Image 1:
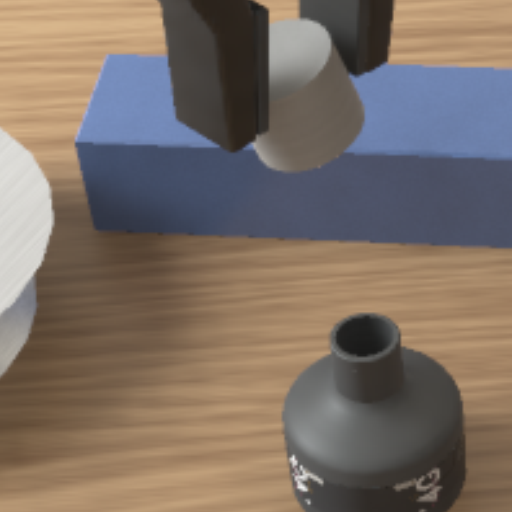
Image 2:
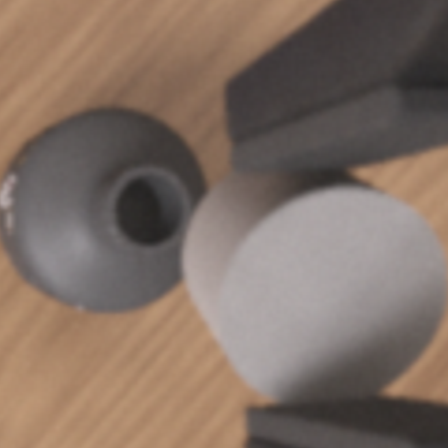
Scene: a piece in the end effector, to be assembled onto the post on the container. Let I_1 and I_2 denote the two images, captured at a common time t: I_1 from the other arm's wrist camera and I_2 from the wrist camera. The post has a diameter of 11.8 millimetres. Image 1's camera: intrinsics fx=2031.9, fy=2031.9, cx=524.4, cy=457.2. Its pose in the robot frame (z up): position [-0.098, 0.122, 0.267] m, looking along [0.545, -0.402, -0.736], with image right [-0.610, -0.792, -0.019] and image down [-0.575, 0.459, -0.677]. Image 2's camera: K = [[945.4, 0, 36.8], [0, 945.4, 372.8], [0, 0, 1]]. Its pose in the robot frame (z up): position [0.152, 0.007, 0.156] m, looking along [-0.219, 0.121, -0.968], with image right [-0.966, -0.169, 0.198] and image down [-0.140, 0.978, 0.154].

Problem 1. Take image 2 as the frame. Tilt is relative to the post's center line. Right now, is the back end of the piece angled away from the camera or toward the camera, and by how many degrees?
Toward the camera, 8.6 degrees
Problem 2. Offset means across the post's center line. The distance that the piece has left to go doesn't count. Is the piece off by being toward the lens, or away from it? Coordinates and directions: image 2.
Toward the lens, 2.2 mm.
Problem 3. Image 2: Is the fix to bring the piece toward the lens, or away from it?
Away from the lens, 2.2 mm.
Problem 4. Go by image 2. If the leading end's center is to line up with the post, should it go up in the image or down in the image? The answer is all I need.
up
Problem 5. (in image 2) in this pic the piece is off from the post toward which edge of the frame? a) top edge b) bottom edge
b
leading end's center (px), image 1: [311, 130]
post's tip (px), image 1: [364, 336]
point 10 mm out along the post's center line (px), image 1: [359, 291]
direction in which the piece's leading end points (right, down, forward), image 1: [0.29, 0.58, 0.76]
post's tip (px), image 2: [149, 210]
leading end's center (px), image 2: [280, 251]
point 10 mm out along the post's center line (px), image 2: [174, 209]
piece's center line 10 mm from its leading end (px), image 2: [315, 286]
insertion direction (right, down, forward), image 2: [-0.20, -0.15, 0.97]
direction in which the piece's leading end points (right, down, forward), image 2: [-0.04, -0.39, 0.92]
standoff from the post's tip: 44.1 mm
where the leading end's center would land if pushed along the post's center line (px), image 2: [132, 241]
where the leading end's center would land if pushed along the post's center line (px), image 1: [336, 343]
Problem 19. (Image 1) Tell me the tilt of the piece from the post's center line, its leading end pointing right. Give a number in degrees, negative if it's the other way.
16.5
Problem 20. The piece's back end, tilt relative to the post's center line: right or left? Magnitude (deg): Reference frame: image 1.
16.5° left
